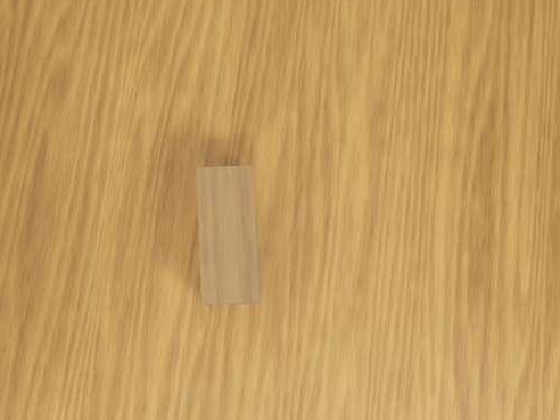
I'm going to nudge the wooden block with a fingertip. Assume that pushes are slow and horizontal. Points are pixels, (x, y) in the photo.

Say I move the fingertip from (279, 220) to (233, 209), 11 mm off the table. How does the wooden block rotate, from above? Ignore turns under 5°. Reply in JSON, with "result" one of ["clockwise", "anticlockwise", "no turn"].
{"result": "anticlockwise"}

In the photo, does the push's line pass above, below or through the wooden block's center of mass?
Above it

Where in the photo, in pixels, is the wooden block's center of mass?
(227, 238)

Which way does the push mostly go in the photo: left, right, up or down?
left
